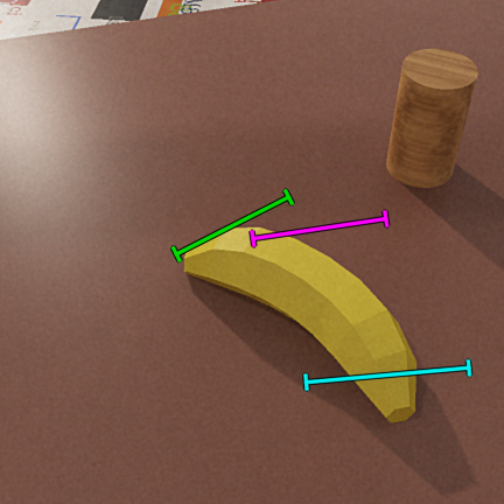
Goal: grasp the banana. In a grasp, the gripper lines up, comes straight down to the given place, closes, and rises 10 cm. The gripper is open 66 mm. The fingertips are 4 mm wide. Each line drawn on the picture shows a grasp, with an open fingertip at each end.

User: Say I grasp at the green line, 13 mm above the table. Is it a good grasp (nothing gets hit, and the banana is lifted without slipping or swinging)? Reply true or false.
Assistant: false
